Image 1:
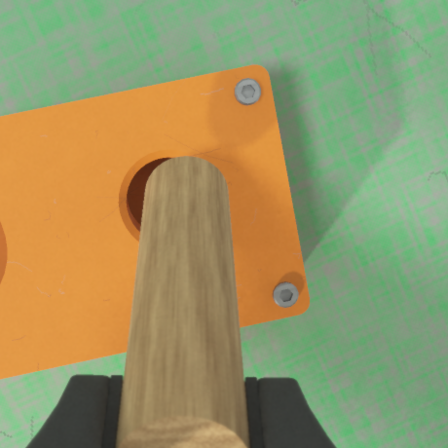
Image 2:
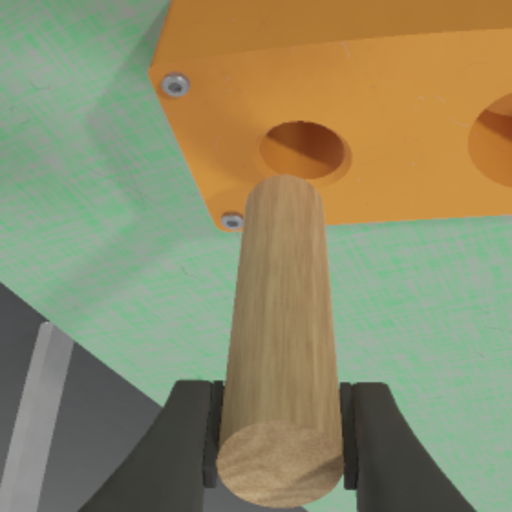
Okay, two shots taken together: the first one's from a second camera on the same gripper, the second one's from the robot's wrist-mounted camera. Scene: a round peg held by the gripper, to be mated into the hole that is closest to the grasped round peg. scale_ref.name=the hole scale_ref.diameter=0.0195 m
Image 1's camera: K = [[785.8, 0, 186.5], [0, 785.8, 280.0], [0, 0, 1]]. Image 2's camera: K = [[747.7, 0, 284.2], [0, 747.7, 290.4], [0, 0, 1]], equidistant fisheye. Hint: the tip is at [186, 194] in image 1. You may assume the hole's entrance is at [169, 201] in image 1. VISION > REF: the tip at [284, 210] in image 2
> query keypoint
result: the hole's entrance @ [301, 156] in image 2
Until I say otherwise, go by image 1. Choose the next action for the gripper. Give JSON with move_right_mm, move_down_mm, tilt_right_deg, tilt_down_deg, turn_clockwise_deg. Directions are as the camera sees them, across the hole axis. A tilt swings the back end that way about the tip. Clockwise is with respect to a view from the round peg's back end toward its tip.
{"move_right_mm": -2.9, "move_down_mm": 2.2, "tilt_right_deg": 4, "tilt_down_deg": -24, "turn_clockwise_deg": 0}
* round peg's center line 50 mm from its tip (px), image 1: [184, 343]
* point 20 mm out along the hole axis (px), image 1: [174, 206]
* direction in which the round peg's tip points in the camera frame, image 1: [0.01, -0.54, 0.84]
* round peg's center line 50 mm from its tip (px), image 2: [282, 352]
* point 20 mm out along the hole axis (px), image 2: [295, 226]
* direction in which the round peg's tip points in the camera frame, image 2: [0.01, -0.54, 0.84]
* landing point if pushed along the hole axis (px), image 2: [289, 162]
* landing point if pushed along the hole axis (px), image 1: [182, 191]
